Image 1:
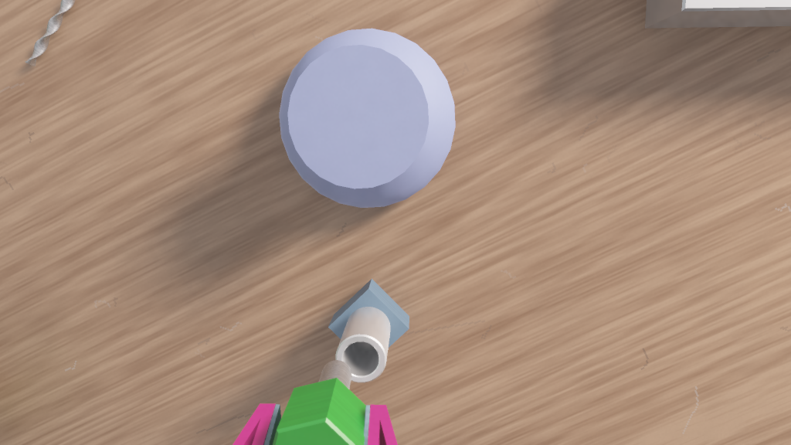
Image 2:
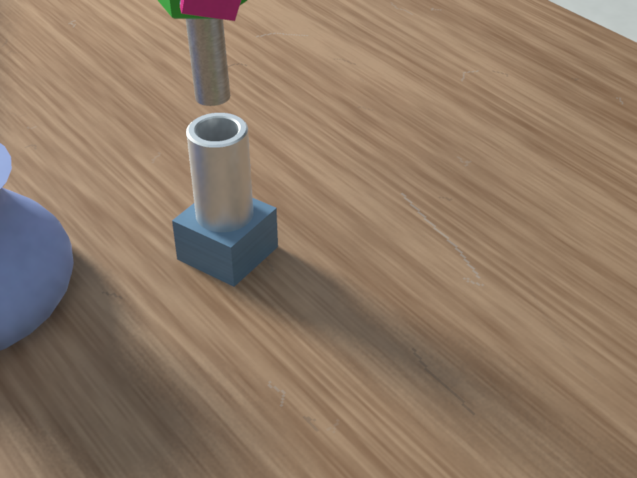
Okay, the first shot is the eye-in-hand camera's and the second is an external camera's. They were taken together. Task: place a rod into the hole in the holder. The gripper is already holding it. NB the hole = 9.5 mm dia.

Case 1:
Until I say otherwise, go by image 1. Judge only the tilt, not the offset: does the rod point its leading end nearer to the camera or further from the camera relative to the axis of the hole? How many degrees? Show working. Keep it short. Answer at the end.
If it were straight, the rod would be seen about 25° from end-on
It's seen about 24° from end-on
Its back end leans 25 - 24 = 1° nearer to the camera, so its leading end points further from the camera
Final answer: further, 1°
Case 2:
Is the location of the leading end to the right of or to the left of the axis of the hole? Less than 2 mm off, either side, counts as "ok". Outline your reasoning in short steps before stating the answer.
Leading end at [336, 374], hole at [360, 359]
Gap along the axis ≈ 10.9 mm
Pushed straight in, it lands at [342, 356]
Its miss has a component of 18.1 px to the left
Scale that way ≈ 3.84 px/mm
Offset = 18.1 / 3.84 = 4.7 mm
Final answer: left
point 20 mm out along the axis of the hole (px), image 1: [352, 394]
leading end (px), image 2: [212, 97]
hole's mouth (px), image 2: [217, 128]
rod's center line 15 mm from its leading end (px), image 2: [205, 30]
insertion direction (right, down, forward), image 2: [0.01, 0.77, 0.64]
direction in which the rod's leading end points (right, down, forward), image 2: [0.03, 0.79, 0.62]
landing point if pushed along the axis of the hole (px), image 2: [216, 140]
